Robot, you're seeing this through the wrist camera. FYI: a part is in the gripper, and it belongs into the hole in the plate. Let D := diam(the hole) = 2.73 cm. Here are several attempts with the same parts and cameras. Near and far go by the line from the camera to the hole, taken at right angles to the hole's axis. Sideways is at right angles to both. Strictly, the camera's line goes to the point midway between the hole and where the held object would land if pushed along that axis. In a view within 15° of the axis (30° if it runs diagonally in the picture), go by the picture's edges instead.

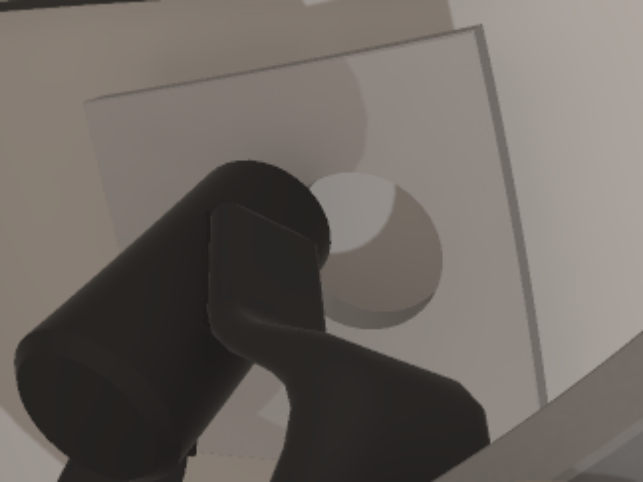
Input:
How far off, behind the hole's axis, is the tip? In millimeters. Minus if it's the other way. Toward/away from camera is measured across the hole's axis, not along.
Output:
6.9
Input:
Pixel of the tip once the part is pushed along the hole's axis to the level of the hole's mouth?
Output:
[273, 214]

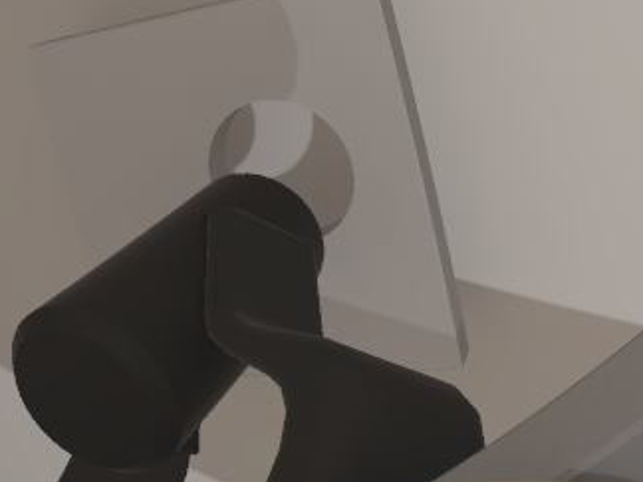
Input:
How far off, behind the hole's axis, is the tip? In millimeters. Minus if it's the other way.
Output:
3.4
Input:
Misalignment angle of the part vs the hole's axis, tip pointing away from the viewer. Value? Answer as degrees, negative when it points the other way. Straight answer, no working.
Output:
0
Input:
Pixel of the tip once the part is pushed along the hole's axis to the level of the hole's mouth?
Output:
[287, 207]

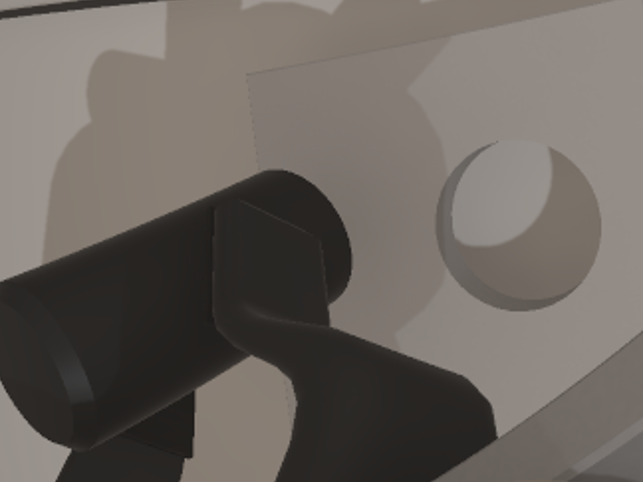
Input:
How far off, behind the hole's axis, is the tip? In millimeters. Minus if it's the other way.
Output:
27.8
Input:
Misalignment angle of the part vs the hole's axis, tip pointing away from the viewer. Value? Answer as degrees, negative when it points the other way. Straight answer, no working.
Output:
-12
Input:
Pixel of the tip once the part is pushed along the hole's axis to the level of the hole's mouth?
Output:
[345, 220]

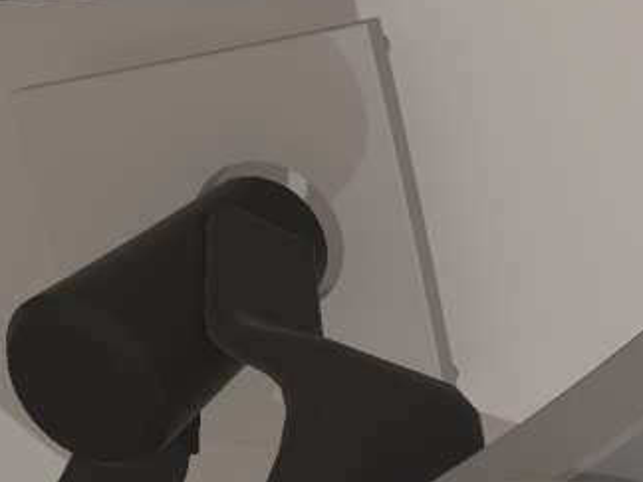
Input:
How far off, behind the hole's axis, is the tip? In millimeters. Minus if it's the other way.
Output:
0.0
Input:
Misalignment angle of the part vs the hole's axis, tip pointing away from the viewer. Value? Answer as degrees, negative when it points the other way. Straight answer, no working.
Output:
0
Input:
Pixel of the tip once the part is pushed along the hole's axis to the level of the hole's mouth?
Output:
[264, 240]
